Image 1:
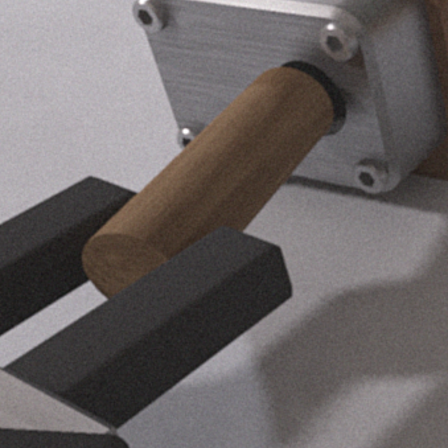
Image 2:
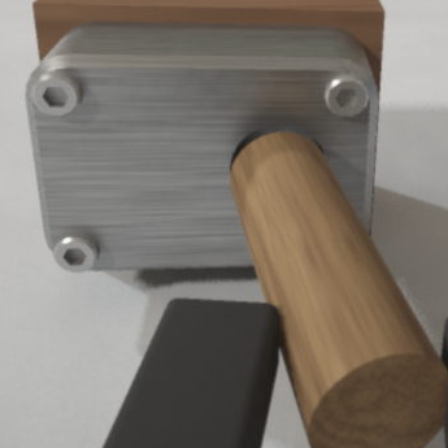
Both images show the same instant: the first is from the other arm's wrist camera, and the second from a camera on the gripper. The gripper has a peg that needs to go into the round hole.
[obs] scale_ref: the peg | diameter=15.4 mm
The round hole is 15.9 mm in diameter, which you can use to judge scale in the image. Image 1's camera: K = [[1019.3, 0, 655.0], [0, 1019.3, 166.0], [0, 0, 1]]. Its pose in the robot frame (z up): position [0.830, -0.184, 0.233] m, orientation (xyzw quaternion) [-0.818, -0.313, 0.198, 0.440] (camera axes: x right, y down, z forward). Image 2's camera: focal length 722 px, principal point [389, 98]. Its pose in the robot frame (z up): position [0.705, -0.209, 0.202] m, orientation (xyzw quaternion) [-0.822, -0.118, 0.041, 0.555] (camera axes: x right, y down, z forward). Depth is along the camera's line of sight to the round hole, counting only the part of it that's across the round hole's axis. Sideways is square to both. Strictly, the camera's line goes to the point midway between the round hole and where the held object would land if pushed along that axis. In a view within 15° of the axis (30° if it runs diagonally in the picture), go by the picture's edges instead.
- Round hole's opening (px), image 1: [310, 98]
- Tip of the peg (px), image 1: [293, 104]
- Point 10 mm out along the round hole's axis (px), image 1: [275, 124]
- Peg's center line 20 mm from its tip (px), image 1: [238, 163]
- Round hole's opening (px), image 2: [279, 169]
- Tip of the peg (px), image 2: [278, 175]
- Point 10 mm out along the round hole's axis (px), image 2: [279, 200]
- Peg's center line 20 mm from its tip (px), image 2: [309, 246]
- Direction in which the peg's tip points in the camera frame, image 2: [-0.34, -0.39, 0.86]
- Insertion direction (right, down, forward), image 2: [-0.14, -0.39, 0.91]
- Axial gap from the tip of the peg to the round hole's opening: 4.5 mm
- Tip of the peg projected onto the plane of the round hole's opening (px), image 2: [278, 162]
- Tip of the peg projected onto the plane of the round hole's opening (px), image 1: [308, 93]

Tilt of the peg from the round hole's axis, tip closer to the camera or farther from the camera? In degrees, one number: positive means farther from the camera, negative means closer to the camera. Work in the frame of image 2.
-1

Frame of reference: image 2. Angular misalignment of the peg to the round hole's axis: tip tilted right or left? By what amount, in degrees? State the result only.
12° left

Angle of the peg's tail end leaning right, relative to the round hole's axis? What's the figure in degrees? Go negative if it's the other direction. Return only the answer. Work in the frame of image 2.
12

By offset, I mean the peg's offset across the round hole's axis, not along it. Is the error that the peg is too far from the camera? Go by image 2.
No

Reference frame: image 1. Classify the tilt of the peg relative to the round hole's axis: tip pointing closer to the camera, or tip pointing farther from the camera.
Farther

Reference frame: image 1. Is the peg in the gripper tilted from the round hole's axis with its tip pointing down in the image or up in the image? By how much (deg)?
7° up
